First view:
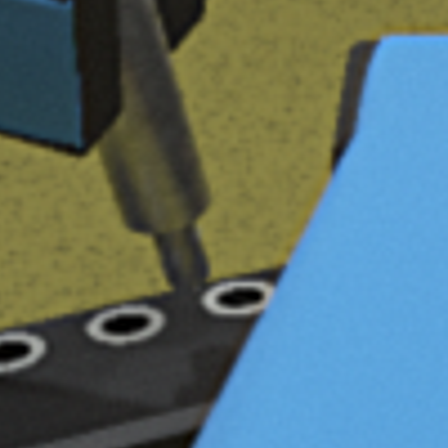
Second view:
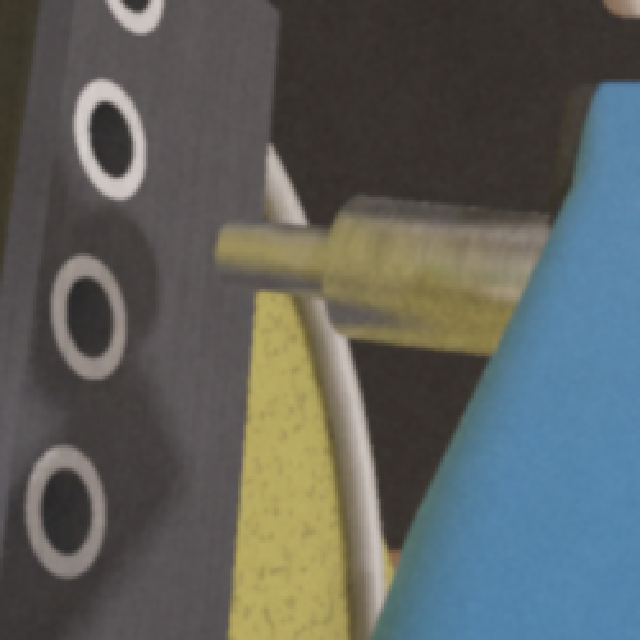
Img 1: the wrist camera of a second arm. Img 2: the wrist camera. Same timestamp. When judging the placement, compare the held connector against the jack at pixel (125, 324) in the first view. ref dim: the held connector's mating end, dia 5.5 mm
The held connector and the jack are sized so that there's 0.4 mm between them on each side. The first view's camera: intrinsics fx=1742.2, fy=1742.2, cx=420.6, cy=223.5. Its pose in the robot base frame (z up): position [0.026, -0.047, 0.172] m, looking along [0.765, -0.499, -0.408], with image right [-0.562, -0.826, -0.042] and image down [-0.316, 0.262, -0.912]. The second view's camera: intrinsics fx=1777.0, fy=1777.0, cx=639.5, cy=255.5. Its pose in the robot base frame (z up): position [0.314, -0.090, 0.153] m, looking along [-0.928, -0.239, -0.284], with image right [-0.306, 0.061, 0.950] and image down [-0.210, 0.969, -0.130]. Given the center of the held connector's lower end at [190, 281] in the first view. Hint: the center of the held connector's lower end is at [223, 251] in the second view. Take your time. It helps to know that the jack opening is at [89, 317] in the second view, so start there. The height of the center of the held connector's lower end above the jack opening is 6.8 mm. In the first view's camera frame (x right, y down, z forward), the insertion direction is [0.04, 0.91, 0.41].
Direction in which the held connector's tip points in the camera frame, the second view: [-0.96, -0.10, 0.25]
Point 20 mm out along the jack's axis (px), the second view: [332, 283]
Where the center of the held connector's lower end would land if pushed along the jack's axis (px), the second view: [146, 263]
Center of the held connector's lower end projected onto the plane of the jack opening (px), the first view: [196, 332]
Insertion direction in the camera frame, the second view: [-0.95, 0.13, 0.28]
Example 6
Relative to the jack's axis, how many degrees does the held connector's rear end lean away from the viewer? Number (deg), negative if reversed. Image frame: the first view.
-10
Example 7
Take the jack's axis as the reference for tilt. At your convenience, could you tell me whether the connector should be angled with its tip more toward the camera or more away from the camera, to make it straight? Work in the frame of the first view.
Toward
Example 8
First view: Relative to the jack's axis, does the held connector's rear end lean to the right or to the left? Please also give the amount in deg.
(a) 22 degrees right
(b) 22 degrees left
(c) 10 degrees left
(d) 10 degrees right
c
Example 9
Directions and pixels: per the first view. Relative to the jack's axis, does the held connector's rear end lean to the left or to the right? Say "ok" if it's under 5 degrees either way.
Left
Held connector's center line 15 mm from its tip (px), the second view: [402, 272]
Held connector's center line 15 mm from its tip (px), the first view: [157, 177]
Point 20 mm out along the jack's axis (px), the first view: [106, 172]
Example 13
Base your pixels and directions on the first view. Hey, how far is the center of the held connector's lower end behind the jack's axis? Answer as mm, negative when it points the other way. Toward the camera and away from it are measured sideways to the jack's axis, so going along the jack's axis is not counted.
-4.5
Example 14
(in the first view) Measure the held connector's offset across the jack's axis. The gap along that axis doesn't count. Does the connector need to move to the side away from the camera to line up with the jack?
Yes
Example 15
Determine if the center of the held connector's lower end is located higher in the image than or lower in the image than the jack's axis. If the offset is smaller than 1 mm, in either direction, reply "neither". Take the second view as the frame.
Higher
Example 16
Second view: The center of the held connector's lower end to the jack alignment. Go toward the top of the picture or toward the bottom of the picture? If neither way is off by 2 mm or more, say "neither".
Down
